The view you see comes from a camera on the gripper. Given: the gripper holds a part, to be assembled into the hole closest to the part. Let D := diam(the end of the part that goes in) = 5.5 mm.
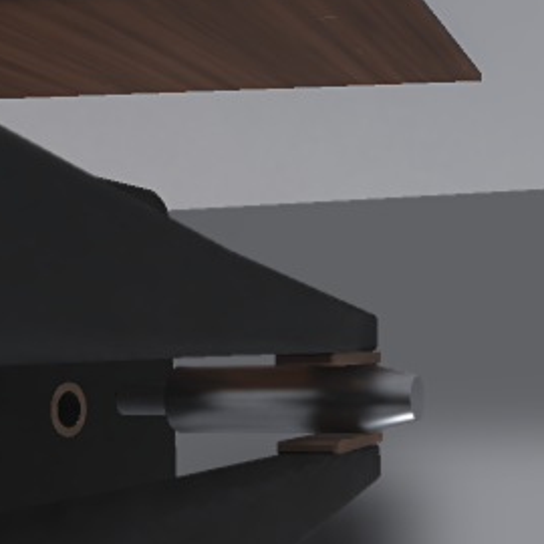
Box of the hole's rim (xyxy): [56, 391, 80, 427]
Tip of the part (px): [121, 398]
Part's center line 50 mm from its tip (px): [409, 398]
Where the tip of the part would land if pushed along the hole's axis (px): [67, 399]
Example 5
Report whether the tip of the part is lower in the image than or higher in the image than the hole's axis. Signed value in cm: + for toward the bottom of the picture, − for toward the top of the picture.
-0.17
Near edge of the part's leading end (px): [114, 398]
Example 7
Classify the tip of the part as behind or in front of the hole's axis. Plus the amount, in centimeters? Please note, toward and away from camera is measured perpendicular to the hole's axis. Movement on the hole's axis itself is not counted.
In front, 0.03 cm
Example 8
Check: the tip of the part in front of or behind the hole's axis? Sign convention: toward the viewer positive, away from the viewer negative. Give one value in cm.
0.03
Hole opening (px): [68, 409]
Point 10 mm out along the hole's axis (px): [123, 409]
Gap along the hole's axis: 0.98 cm
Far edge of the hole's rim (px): [80, 409]
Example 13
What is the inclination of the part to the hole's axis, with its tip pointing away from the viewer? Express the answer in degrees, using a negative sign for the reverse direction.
-1
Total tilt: 1°
